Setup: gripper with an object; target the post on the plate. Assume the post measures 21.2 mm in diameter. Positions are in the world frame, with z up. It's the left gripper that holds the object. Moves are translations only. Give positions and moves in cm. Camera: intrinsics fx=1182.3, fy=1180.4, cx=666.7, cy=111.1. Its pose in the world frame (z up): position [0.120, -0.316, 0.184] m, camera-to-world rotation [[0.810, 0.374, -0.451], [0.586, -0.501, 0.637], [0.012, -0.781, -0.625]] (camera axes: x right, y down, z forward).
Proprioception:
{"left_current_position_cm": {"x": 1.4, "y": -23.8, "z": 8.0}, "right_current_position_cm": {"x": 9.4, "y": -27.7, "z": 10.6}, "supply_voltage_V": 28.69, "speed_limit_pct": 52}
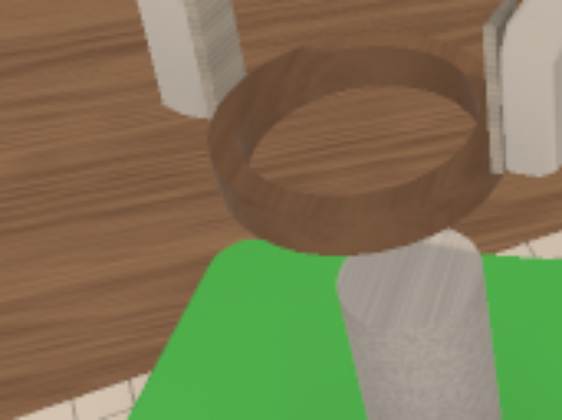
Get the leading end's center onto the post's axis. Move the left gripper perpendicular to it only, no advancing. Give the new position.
{"x": 1.9, "y": -23.9, "z": 8.0}
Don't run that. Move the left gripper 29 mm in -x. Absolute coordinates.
{"x": -1.5, "y": -23.8, "z": 8.0}
